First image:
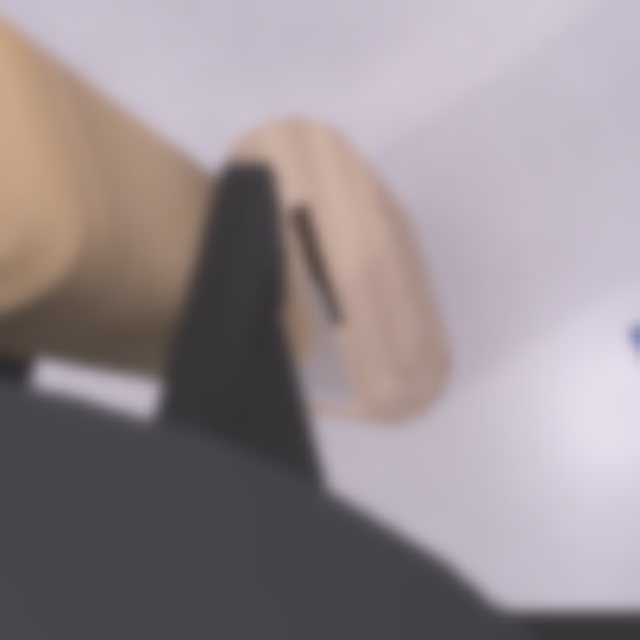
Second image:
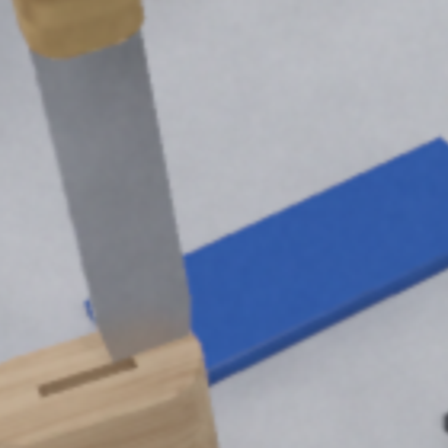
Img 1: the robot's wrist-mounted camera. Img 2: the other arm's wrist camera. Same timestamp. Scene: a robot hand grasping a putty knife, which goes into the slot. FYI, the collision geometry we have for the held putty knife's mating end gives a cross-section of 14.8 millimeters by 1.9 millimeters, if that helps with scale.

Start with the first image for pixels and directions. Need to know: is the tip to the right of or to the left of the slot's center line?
Right

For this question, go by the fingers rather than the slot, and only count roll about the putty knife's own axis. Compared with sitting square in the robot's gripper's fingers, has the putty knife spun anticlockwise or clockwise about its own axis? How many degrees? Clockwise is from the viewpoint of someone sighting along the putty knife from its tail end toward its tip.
20.8° anticlockwise

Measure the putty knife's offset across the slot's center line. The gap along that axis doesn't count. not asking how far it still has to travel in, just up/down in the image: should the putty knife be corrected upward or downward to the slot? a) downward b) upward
b

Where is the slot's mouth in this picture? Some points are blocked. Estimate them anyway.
[315, 265]

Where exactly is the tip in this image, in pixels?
[337, 348]

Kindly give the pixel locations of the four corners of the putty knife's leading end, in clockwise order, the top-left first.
[316, 299], [323, 296], [359, 397], [352, 400]

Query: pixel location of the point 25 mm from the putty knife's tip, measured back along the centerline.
[303, 332]

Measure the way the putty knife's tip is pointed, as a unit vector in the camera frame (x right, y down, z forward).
[-0.02, 0.13, 0.99]

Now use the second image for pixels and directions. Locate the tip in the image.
[150, 347]

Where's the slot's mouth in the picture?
[87, 376]

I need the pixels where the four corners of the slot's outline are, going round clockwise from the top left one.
[36, 386], [133, 355], [138, 367], [41, 398]

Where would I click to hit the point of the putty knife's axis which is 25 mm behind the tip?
[125, 229]

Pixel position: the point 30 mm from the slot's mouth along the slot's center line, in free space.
[51, 236]

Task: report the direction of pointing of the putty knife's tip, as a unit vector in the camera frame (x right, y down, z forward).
[0.02, 0.64, 0.77]

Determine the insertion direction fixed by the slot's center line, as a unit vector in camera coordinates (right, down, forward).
[0.02, 0.64, 0.77]

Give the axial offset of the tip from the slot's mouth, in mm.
2

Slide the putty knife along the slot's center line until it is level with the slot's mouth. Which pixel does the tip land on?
[152, 356]

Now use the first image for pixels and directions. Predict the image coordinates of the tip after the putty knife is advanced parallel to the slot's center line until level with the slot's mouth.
[340, 349]
